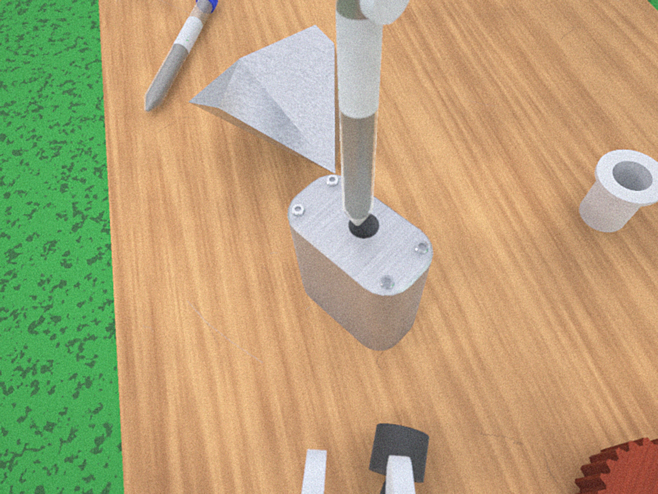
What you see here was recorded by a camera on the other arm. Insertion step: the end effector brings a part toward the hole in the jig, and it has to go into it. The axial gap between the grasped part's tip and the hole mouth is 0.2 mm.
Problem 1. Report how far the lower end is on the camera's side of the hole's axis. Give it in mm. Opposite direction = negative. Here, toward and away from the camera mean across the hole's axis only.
-0.8

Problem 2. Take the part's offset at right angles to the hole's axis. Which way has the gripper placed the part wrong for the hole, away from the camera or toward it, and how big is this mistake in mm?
Away from the camera, 0.8 mm.

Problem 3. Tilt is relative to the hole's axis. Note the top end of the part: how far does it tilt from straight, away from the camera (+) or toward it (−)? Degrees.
2.5°

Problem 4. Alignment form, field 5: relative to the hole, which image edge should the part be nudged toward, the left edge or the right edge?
Right edge

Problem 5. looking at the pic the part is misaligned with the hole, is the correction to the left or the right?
to the right

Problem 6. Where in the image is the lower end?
(357, 222)

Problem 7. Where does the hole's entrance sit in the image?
(363, 225)

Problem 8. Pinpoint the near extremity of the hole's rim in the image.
(363, 238)

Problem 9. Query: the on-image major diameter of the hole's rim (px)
31

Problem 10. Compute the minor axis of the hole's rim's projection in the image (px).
26

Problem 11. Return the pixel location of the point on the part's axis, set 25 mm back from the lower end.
(358, 170)

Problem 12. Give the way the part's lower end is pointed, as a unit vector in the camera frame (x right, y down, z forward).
[0.03, 0.54, 0.84]

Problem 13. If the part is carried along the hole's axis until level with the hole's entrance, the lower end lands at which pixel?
(357, 223)
